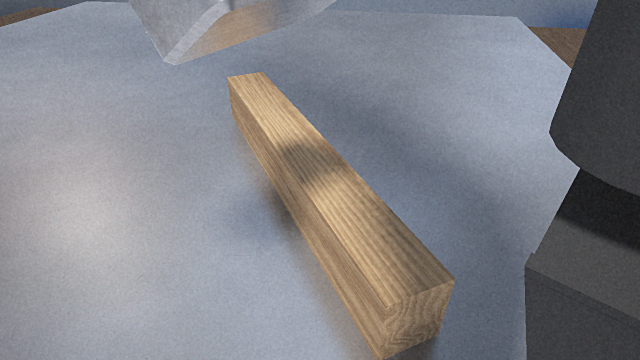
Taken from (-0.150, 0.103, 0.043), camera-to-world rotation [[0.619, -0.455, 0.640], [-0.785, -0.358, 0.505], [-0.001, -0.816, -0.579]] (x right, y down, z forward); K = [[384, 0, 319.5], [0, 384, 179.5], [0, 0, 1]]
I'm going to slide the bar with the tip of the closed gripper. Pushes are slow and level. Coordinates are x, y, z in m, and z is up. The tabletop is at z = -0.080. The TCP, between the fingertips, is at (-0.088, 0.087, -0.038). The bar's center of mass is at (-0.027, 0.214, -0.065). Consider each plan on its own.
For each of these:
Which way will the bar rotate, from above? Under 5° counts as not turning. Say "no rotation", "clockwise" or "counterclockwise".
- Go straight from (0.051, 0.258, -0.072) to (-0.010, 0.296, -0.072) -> counterclockwise
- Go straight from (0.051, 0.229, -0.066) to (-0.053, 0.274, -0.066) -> counterclockwise
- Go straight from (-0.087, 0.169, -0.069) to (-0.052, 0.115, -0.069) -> counterclockwise
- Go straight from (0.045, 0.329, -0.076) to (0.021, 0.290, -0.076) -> no rotation
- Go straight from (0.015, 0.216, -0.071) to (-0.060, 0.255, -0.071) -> counterclockwise
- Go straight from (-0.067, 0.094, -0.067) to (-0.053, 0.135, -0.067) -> no rotation
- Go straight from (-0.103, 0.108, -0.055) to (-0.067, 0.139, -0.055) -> no rotation
